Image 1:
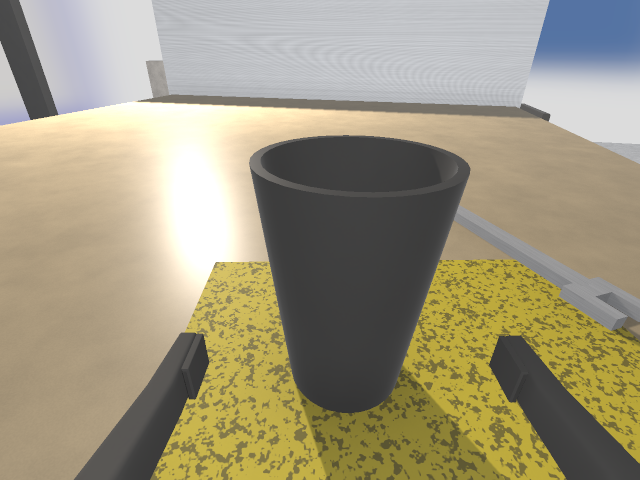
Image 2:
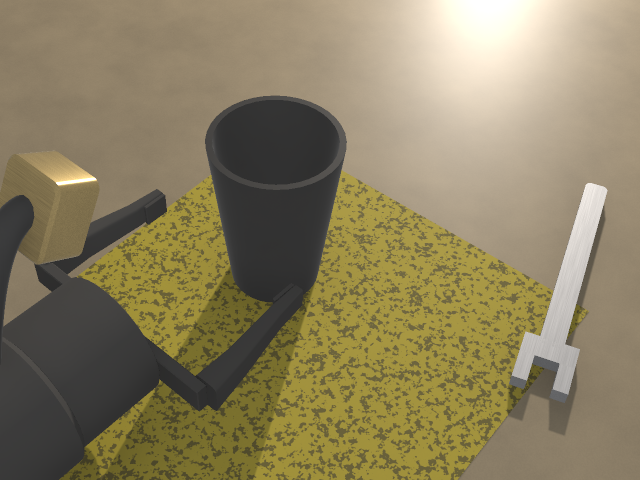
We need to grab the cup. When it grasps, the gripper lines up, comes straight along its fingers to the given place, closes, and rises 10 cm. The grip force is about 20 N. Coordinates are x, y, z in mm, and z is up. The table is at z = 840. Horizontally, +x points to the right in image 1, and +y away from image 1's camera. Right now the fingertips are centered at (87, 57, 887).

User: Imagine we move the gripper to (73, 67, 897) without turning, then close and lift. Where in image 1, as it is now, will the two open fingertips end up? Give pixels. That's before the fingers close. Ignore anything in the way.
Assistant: (168, 302) and (445, 304)

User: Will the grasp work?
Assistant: No.
